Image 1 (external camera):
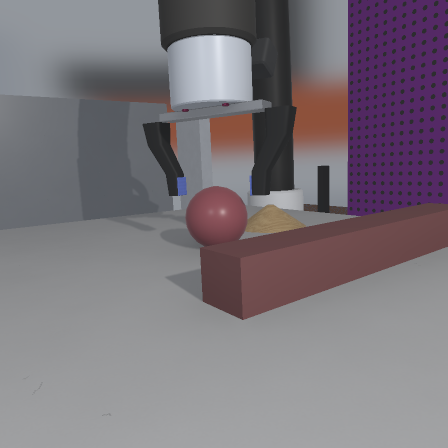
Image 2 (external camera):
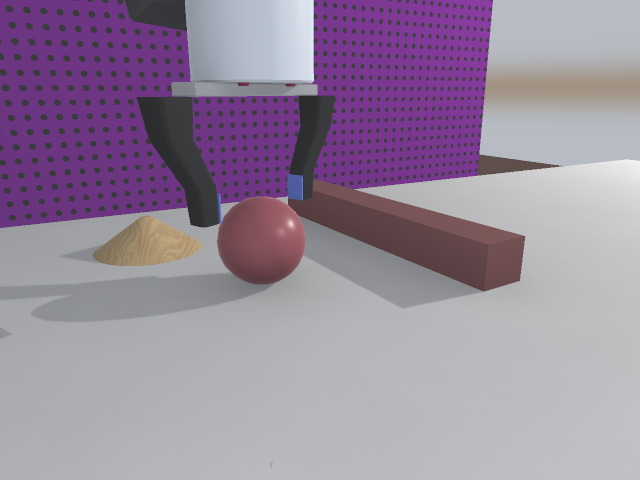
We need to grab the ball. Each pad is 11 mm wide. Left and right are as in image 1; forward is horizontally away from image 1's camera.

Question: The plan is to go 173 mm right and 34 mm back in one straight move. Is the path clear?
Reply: No.
